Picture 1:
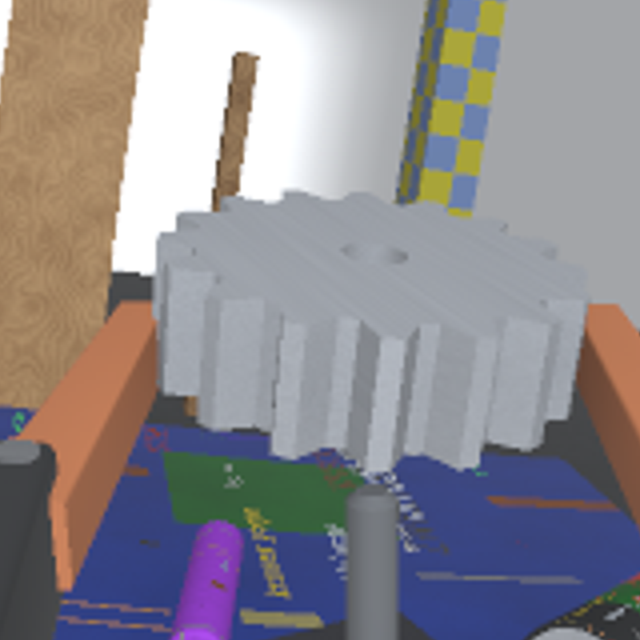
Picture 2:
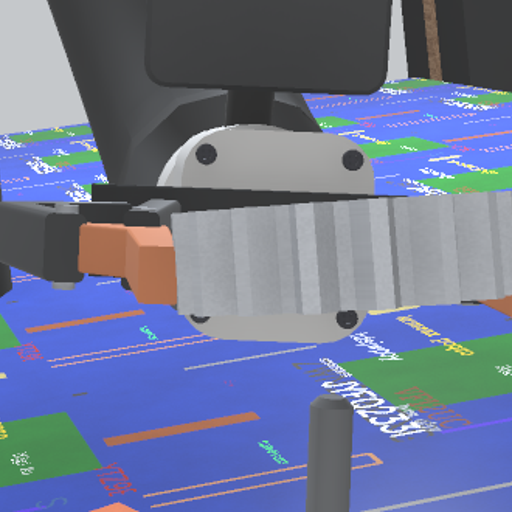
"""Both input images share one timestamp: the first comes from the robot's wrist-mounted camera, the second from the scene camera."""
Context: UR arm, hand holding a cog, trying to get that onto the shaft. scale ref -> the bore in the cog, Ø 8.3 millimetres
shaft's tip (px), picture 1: (372, 490)
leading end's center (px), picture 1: (361, 369)
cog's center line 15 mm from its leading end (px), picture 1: (374, 261)
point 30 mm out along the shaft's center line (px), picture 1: (372, 270)
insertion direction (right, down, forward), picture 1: [0.00, 0.99, 0.15]
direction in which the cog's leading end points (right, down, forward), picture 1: [-0.11, 0.96, 0.25]
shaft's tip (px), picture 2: (332, 396)
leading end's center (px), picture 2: (347, 302)
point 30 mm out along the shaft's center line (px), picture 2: (339, 213)
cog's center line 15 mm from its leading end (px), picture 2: (340, 209)
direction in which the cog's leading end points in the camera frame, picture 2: [0.07, 0.99, -0.09]
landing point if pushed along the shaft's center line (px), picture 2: (343, 400)
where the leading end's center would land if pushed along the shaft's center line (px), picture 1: (361, 481)
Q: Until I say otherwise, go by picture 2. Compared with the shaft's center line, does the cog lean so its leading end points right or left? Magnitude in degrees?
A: right, 6.7°
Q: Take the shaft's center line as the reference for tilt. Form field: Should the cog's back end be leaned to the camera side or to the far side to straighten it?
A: The back end should be leaned 4.7° to the camera side.
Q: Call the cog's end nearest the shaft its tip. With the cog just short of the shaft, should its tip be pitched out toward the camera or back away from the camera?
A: Back away from the camera
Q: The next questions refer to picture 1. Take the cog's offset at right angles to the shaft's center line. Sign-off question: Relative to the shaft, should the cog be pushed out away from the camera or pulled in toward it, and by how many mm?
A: In toward the camera, 3.0 mm
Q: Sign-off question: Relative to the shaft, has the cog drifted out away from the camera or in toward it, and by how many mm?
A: Out away from the camera, 3.0 mm
